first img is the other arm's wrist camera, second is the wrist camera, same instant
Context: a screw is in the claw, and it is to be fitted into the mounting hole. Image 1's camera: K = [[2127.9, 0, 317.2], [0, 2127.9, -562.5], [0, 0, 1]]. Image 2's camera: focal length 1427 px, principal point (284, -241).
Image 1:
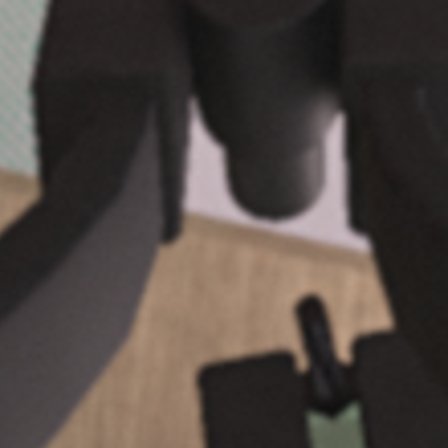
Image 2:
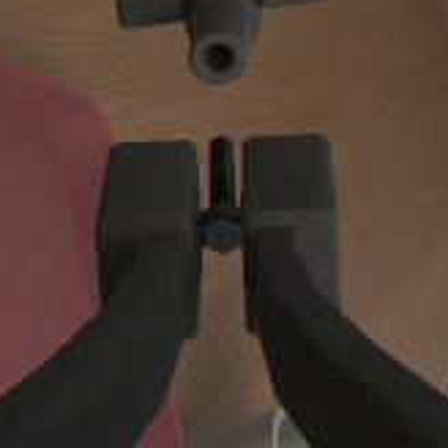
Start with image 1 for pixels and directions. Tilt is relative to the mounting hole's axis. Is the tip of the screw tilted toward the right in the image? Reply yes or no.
no

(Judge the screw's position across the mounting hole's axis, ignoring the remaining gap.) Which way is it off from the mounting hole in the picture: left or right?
Right

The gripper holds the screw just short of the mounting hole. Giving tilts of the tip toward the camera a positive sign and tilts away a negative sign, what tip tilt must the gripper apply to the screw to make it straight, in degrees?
-1.7°

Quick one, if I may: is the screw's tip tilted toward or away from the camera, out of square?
Toward

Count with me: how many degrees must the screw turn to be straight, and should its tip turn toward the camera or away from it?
1.7 degrees, away from the camera.
